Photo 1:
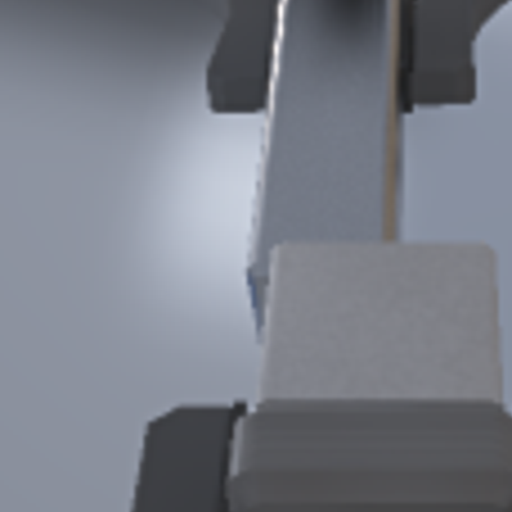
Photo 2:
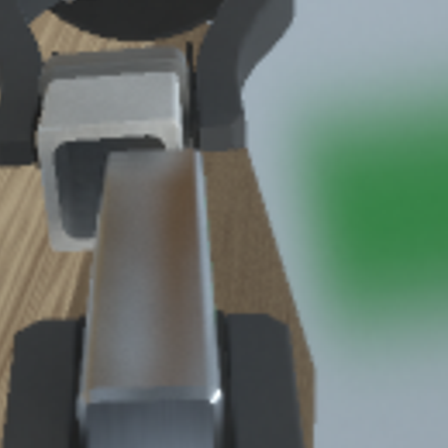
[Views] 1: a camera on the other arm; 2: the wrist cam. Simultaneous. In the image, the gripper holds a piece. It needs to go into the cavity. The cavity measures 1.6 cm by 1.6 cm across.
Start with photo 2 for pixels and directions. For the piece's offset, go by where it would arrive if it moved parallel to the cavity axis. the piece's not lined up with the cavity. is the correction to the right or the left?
to the left
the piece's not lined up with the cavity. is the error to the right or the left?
to the right
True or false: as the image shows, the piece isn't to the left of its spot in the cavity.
True
